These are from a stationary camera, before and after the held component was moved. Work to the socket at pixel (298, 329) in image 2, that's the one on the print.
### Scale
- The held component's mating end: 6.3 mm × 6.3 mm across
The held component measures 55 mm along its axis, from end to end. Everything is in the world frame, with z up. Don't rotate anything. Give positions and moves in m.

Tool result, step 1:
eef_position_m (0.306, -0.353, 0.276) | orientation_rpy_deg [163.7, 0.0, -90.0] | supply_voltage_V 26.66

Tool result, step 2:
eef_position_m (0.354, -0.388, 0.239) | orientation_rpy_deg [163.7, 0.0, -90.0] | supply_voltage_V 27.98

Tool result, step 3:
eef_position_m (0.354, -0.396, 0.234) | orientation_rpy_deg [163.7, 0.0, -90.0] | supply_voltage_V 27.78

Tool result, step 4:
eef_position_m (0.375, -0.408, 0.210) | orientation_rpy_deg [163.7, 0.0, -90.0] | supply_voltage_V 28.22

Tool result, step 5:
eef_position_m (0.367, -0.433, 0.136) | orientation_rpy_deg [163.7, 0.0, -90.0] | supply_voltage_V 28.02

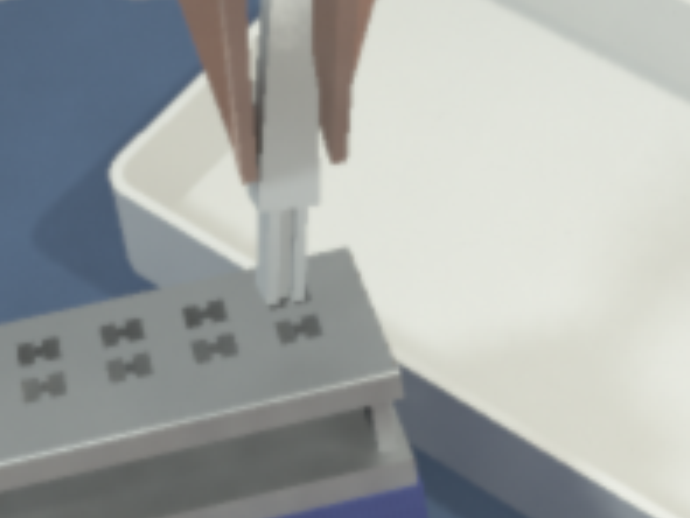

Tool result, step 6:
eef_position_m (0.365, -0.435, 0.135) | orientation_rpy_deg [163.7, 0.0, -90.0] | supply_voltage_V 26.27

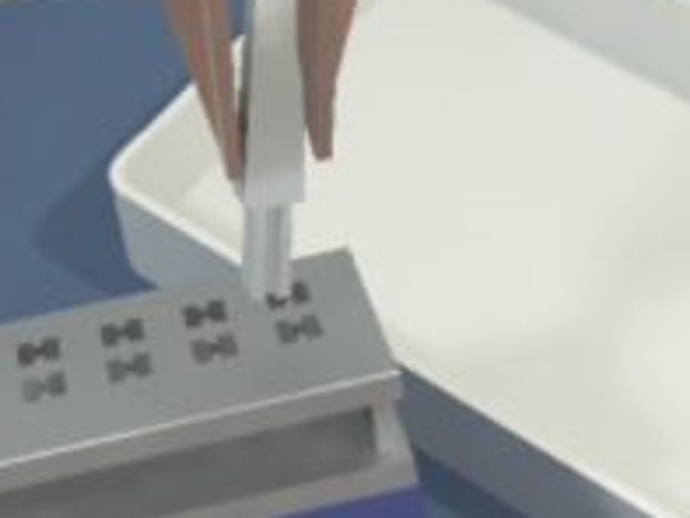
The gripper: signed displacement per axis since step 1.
(0.059, -0.082, -0.141)

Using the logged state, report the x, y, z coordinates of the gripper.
(0.365, -0.435, 0.135)

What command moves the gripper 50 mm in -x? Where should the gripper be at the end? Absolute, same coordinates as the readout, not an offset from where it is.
(0.315, -0.435, 0.135)
